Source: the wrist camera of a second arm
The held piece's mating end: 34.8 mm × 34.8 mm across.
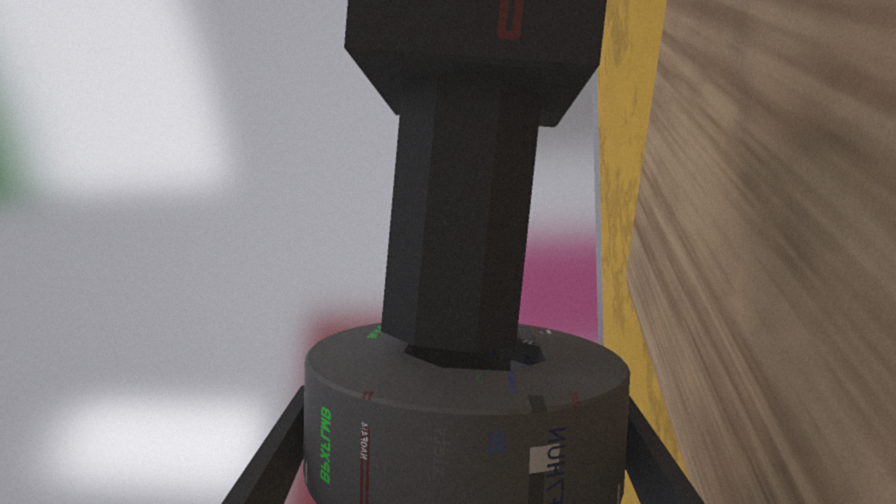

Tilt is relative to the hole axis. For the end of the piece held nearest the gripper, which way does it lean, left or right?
right
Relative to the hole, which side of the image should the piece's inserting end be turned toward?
Right
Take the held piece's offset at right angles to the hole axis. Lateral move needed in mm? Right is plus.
7.2 mm
